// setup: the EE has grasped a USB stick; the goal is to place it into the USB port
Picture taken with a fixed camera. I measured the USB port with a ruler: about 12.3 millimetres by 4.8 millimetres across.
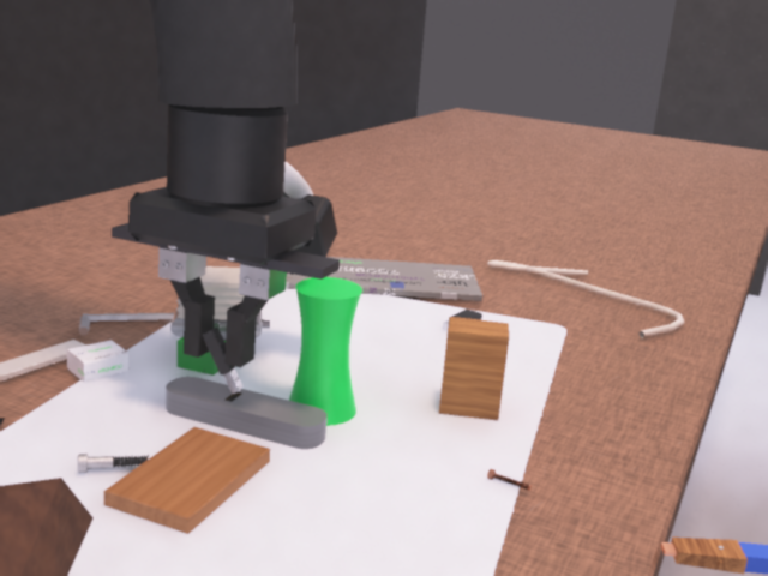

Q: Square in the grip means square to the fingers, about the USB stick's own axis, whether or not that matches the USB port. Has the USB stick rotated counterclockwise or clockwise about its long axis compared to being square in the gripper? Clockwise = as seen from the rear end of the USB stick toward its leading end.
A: counterclockwise
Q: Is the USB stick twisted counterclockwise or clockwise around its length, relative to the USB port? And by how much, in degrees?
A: counterclockwise, 24°
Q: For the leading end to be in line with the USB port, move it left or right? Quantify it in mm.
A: left, 2.2 mm
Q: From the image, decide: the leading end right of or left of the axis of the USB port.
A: right
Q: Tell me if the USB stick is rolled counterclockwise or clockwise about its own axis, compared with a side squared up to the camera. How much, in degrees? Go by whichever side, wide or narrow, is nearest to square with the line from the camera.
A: clockwise, 13°
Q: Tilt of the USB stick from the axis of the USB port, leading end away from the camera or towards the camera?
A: towards
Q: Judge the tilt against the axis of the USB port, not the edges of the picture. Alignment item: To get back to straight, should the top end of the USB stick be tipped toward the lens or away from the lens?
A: The top end should be tipped 17° toward the lens.
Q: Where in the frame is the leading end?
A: (237, 390)
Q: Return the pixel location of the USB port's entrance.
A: (233, 396)
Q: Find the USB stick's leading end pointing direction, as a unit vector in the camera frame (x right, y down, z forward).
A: [0.40, 0.91, 0.10]
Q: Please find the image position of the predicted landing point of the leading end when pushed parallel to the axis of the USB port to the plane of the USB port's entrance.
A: (237, 397)
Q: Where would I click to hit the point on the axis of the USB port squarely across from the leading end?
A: (233, 389)
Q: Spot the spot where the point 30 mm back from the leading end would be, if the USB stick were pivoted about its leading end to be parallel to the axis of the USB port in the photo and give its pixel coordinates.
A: (239, 339)
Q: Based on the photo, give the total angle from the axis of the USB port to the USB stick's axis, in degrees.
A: 31°
